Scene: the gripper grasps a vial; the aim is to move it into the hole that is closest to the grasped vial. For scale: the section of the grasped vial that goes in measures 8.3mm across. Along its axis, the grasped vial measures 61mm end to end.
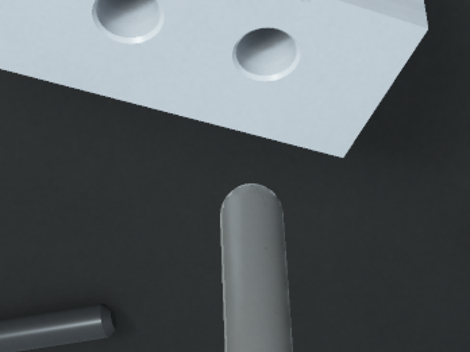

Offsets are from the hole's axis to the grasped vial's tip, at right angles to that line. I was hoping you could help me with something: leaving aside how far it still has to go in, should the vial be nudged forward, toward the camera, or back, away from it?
back
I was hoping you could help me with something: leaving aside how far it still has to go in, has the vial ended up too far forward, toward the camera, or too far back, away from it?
forward
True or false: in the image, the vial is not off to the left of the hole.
False
